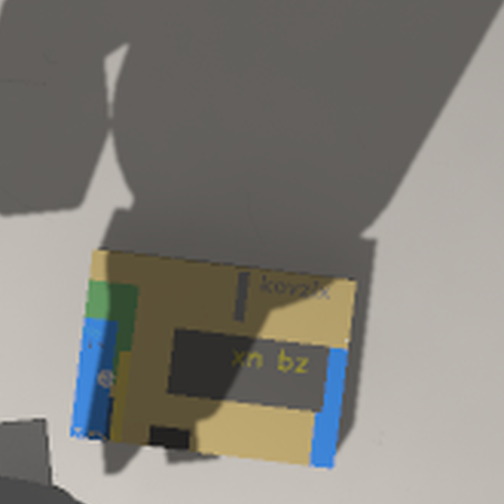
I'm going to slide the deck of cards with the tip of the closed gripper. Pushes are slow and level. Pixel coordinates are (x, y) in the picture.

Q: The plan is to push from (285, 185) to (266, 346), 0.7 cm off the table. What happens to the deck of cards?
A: It slides, and turns clockwise by about 25° (seen from above).
